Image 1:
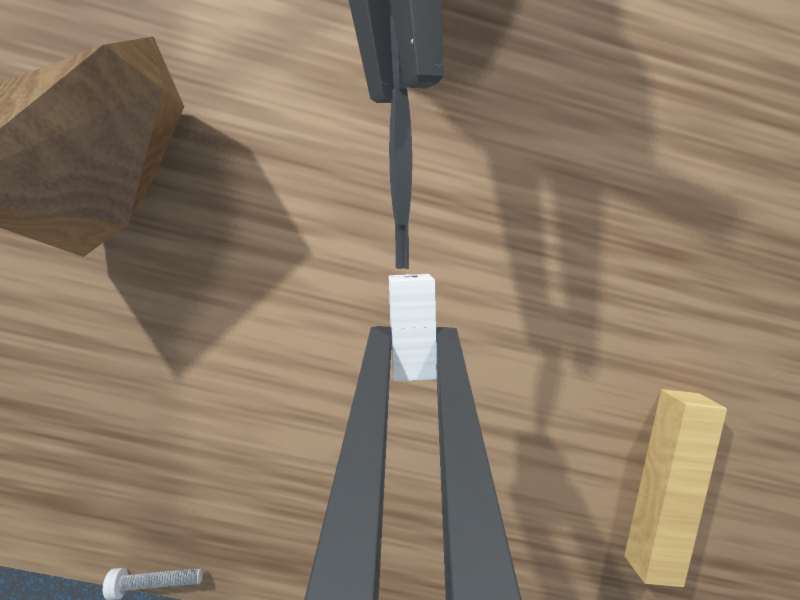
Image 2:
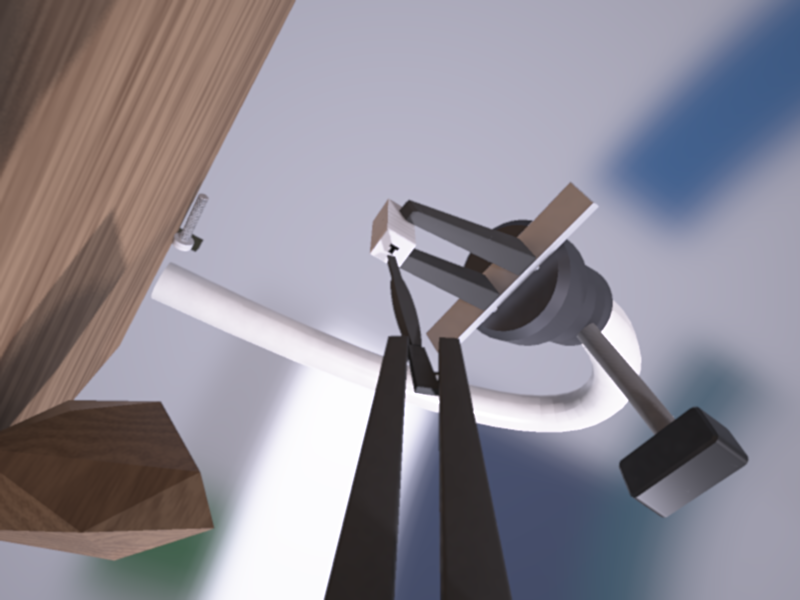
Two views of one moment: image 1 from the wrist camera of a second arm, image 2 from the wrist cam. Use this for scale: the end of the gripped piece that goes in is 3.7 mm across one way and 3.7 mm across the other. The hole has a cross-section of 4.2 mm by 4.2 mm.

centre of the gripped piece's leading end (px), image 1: [401, 268]
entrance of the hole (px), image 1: [410, 276]
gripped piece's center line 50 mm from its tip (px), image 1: [400, 102]
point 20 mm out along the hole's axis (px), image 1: [408, 214]
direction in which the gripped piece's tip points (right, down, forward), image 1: [0.02, 0.94, 0.33]
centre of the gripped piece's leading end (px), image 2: [390, 258]
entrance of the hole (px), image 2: [392, 249]
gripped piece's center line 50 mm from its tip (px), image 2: [413, 340]
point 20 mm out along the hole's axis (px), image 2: [392, 273]
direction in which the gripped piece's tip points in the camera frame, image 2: [-0.16, -0.60, 0.78]
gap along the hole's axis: 3.0 mm
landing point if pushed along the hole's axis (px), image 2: [390, 255]
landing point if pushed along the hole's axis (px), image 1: [402, 277]
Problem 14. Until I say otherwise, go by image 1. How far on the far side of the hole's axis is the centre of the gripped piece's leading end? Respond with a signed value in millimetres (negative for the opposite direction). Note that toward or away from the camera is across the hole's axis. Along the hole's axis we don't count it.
-0.7
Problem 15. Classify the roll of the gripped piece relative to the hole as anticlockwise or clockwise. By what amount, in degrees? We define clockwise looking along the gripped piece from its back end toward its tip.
Hard to tell from this view: somewhere between 3.0 degrees clockwise and 25.0 degrees anticlockwise. I'd look again from closer, or from another side.
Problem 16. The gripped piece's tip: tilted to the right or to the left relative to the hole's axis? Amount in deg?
left, 1.4 degrees
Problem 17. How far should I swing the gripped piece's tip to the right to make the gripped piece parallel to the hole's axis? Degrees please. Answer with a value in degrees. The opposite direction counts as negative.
1.4
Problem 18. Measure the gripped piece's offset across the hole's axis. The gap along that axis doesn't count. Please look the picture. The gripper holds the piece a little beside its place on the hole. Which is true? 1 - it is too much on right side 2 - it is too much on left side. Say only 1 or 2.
2
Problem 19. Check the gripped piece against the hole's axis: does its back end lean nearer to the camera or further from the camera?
nearer
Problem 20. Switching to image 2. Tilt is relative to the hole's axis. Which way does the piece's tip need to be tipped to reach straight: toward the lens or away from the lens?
Away from the lens, by 5.2°.
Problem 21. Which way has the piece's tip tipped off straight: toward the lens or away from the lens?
Toward the lens, by 5.2°.
